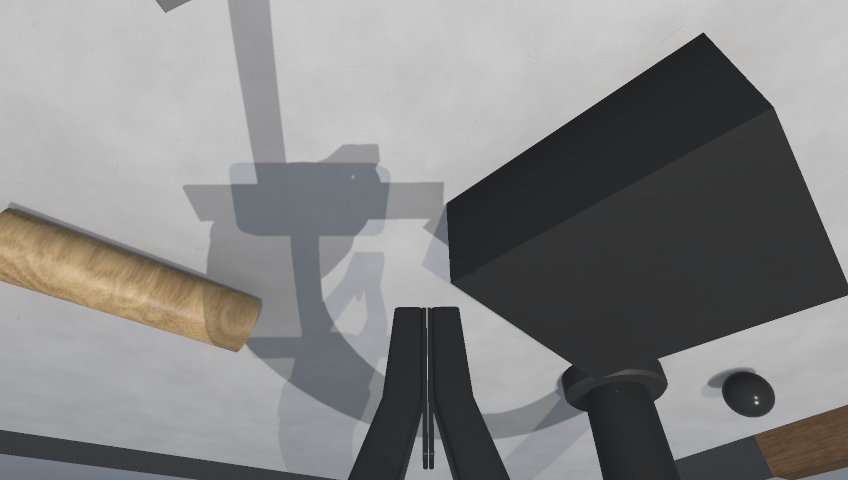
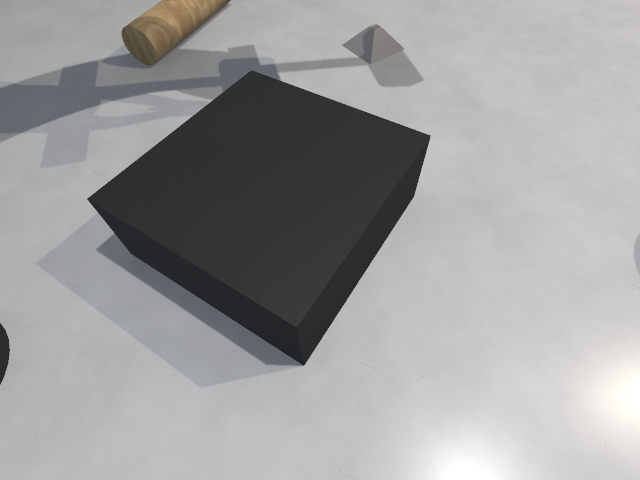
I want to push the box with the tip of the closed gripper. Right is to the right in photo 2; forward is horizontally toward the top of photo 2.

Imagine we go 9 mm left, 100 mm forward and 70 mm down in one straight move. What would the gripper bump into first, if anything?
Nothing
